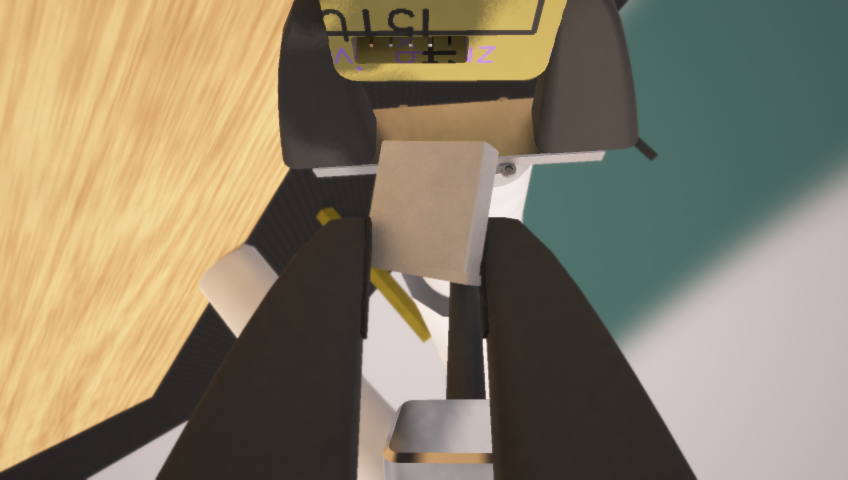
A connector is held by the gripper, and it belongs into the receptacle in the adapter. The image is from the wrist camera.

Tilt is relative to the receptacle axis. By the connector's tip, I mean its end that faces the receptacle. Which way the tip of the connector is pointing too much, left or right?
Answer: It points too much to the right.

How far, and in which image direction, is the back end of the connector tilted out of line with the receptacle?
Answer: 9.6° to the left

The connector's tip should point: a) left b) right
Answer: a

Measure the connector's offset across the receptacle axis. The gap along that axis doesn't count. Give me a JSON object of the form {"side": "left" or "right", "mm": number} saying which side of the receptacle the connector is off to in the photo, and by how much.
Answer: {"side": "right", "mm": 5.6}

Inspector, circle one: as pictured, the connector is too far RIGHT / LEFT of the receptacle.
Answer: Right

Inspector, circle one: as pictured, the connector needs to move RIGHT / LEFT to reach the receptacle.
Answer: Left

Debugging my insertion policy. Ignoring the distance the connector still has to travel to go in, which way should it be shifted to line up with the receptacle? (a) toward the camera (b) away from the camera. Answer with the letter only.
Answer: a

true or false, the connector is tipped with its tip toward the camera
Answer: true

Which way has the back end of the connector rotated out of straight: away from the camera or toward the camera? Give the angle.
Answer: Away from the camera, 23.3°

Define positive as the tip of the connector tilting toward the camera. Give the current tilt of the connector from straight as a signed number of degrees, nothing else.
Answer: 23.3
